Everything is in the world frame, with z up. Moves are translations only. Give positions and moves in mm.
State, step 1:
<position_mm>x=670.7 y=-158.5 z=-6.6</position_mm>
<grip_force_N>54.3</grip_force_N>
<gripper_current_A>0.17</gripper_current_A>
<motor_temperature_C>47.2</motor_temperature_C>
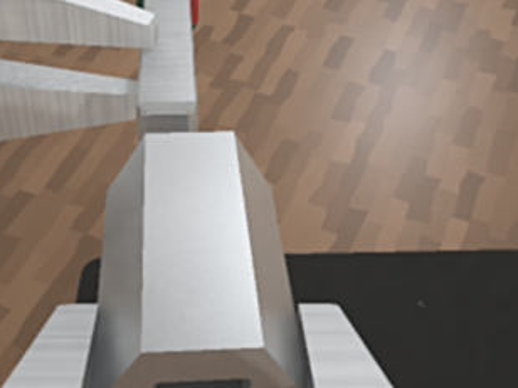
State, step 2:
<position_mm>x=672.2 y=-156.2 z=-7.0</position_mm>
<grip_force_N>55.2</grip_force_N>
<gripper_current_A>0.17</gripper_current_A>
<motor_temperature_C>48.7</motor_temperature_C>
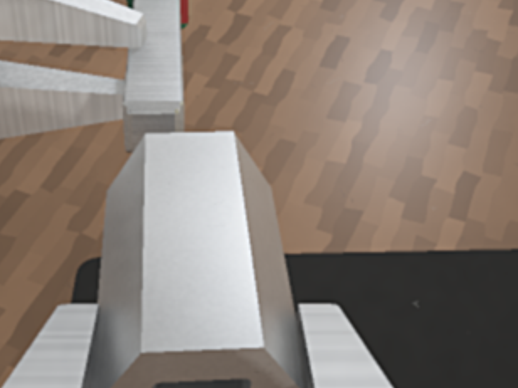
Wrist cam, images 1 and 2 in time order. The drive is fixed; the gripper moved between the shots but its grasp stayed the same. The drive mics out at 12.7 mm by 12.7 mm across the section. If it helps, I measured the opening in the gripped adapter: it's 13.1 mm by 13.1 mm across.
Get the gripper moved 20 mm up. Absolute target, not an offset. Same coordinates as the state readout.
x=672.2 y=-156.2 z=13.0
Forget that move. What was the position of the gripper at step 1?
x=670.7 y=-158.5 z=-6.6
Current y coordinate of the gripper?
-156.2
